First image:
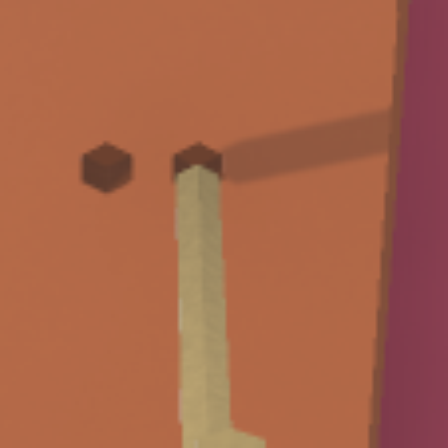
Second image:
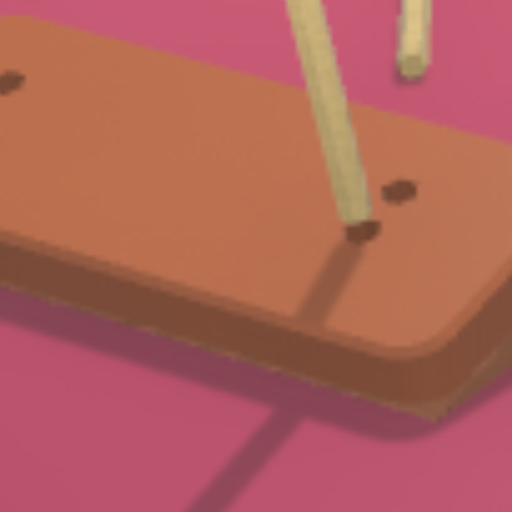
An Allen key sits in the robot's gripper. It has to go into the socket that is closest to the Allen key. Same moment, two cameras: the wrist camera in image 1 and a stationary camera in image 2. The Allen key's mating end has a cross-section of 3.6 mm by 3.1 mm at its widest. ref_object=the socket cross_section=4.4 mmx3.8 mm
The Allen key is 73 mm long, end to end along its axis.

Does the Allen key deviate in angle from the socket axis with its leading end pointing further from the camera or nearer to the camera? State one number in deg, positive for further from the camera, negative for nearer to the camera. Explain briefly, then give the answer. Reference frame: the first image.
If it were straight, the Allen key would be seen about 29° from end-on
It's seen about 28° from end-on
Its back end leans 29 - 28 = 1° nearer to the camera, so its leading end points further from the camera
Final answer: 1
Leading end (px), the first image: [197, 184]
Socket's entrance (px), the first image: [198, 168]
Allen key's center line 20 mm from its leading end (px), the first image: [202, 326]
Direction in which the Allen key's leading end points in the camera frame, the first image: [0.00, -0.63, 0.78]
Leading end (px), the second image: [356, 214]
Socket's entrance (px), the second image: [362, 231]
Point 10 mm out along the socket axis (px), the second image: [342, 154]
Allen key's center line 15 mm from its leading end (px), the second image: [327, 98]
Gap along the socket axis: 2.0 mm
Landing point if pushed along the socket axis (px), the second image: [360, 230]
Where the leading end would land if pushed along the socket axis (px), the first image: [197, 171]
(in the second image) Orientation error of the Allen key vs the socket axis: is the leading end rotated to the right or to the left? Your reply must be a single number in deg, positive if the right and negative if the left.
0
